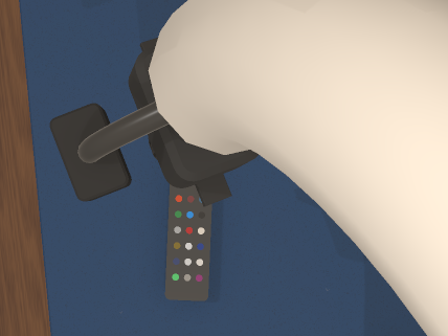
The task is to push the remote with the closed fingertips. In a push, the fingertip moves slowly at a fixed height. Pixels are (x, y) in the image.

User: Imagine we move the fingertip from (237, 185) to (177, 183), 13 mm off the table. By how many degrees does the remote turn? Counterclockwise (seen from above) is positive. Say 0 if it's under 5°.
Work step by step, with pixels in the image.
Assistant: In the image, it goes mostly left.
The center of mass is at (189, 218).
The push's line passes above the center of mass.
Pushing left, above the center of mass, turns it counterclockwise.
Answer: 27
